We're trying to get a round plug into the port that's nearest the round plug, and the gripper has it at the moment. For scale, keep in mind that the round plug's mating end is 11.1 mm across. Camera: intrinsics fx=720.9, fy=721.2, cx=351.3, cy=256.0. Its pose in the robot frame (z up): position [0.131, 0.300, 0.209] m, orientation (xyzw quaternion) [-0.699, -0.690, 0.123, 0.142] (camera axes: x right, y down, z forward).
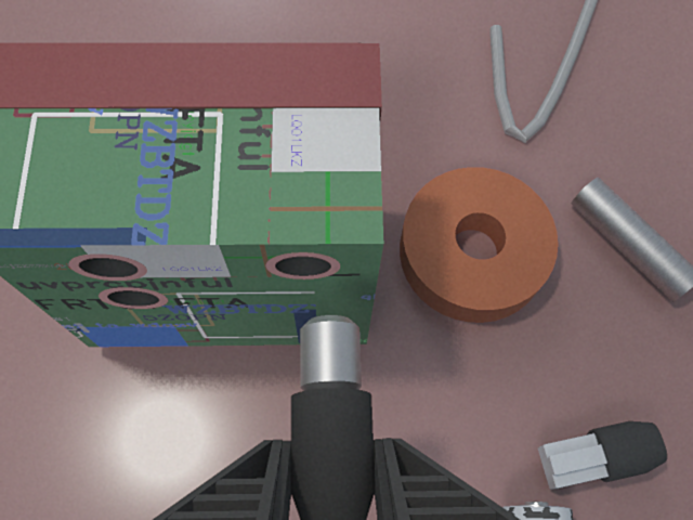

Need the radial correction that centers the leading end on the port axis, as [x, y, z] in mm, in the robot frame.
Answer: [0.0, -5.5, -11.1]

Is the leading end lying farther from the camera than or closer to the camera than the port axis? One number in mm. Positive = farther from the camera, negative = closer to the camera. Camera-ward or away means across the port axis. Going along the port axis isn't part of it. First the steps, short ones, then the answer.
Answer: Leading end at (329, 321), port at (303, 266)
Gap along the axis ≈ 15.3 mm
Pushed straight in, it lands at (329, 245)
Its miss has a component of 20.6 px closer to the camera
Scale that way ≈ 1.83 px/mm
Offset = 20.6 / 1.83 = 11.3 mm
Answer: -11.3

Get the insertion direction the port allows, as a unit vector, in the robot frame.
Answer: [-1.00, 0.00, 0.00]

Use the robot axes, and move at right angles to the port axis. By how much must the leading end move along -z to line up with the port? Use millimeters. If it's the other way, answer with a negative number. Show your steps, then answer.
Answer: Move right ≈ -5.3 mm, along [0.00, 1.00, -0.02]
Move farther from the camera ≈ 11.3 mm, along [0.00, -0.02, -1.00]
z: -5.3 × -0.02 + 11.3 × -1.0 = -11.2 mm
Answer: 11.2

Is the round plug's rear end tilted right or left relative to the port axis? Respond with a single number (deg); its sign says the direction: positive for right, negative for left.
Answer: 1

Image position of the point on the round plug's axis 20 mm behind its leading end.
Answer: (331, 430)

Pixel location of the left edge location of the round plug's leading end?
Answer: (309, 321)

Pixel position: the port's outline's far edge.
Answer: (303, 276)

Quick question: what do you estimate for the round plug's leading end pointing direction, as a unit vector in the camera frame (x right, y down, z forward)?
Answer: [-0.03, -0.93, 0.37]

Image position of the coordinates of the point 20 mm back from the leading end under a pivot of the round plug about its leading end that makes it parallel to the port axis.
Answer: (330, 430)
